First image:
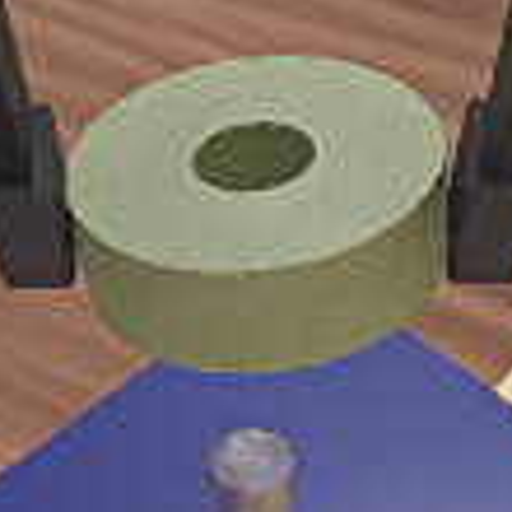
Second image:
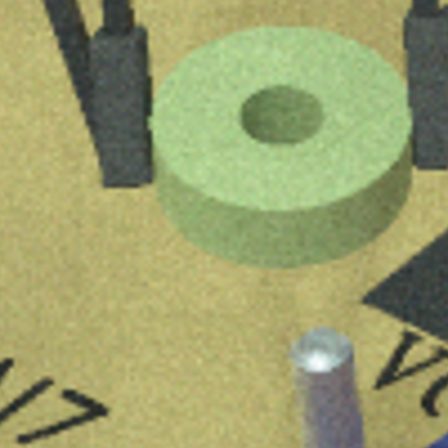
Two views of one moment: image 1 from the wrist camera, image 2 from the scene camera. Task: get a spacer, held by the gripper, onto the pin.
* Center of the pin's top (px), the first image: (251, 450)
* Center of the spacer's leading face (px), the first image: (266, 259)
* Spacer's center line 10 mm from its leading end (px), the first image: (254, 162)
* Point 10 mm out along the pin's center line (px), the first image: (250, 383)
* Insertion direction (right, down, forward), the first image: [0.00, 0.59, 0.81]
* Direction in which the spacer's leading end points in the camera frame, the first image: [0.10, 0.70, 0.71]
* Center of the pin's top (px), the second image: (319, 340)
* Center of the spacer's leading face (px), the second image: (283, 176)
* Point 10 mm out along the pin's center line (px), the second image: (311, 279)
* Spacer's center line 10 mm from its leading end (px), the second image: (281, 119)
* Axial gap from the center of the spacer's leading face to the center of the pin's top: 26.6 mm
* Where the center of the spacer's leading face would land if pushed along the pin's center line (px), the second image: (306, 340)
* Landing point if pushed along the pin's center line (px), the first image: (268, 450)
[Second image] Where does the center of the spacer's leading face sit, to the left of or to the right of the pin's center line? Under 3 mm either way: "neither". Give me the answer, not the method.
neither
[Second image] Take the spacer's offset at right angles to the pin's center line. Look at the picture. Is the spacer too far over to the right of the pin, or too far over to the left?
left
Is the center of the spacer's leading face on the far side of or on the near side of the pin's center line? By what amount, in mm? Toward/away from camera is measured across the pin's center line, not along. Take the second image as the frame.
0.3 mm to the far side
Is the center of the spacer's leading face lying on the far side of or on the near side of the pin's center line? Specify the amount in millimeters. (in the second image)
0.3 mm to the far side
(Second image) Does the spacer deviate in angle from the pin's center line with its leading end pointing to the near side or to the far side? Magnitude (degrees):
9.3° to the far side
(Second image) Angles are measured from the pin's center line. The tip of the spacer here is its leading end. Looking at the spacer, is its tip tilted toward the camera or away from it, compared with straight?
away
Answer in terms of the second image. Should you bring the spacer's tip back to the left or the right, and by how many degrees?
The right, 4.2°
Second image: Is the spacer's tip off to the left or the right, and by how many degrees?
The left, 4.2°
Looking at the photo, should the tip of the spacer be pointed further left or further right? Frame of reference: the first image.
It should be pointed further left.
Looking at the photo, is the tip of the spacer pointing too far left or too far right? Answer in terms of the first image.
It's pointing too far right.
